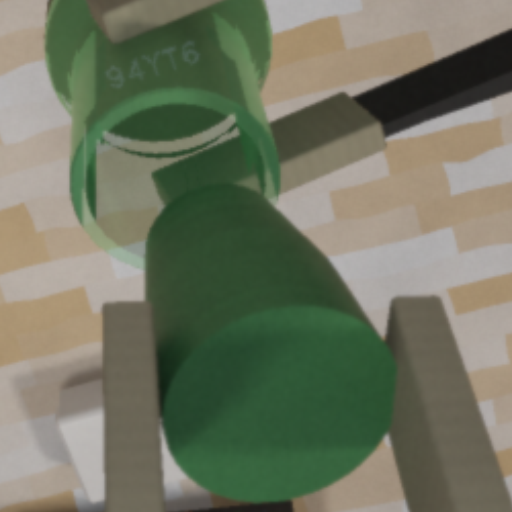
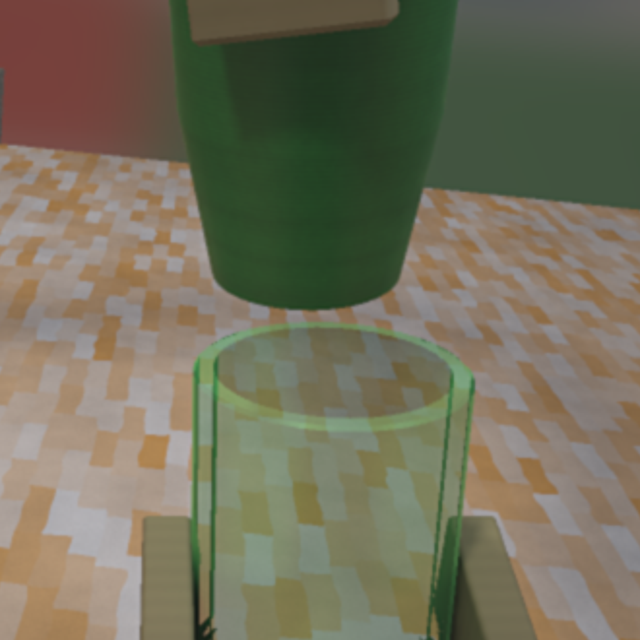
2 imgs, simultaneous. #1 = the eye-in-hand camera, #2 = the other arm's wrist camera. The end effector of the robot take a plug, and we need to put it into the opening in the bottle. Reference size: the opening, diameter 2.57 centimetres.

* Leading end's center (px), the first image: (215, 245)
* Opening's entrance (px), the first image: (175, 185)
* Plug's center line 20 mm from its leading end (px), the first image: (251, 332)
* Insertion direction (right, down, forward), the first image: [-0.01, -0.44, 0.90]
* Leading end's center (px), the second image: (305, 269)
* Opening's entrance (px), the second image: (332, 368)
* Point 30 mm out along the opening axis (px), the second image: (347, 87)
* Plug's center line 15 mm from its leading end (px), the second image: (308, 125)
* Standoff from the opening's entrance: 12.3 mm
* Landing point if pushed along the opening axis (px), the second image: (300, 381)
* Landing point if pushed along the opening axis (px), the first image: (207, 200)

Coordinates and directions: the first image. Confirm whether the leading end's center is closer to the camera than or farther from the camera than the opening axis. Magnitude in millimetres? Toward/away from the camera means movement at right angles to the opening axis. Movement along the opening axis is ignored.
3.2 mm farther

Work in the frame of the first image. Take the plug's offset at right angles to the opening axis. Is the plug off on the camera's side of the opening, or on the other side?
the other side

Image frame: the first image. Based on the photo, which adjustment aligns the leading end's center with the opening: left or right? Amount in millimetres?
4.2 mm left

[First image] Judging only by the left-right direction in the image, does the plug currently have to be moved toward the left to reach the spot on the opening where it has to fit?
Yes

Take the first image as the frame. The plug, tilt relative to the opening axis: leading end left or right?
Left

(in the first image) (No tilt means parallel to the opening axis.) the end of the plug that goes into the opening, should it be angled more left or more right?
right

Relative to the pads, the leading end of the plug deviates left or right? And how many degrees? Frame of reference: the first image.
7.2 degrees left
